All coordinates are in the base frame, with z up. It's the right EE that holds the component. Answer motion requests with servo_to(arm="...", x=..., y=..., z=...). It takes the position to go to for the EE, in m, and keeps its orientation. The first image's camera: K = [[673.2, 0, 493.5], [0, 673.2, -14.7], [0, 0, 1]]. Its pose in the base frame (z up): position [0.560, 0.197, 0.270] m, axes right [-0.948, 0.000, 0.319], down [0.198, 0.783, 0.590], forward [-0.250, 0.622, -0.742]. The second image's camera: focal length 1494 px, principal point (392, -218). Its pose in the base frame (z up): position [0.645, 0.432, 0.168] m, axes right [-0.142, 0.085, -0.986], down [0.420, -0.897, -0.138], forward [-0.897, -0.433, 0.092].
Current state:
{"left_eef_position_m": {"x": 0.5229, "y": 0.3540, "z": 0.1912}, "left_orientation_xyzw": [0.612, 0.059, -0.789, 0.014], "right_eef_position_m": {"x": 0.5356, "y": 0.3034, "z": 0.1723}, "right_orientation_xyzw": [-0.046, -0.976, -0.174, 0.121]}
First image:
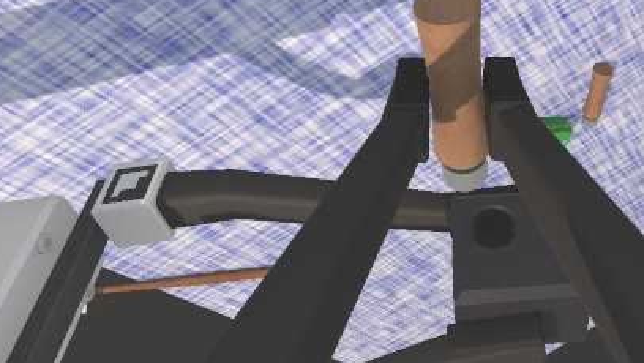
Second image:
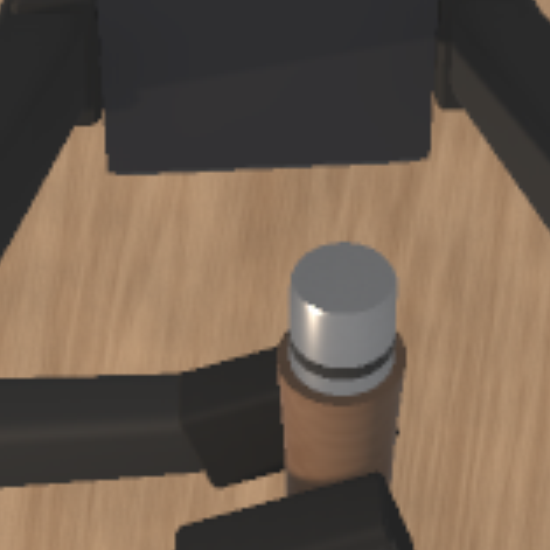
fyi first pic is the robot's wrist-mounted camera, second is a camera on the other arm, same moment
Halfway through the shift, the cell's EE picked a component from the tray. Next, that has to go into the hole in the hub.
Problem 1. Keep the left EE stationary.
servo_to(arm="left", x=0.5229, y=0.3540, z=0.1912)

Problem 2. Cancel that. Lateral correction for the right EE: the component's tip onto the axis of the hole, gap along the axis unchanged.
servo_to(arm="right", x=0.5310, y=0.3031, z=0.1774)
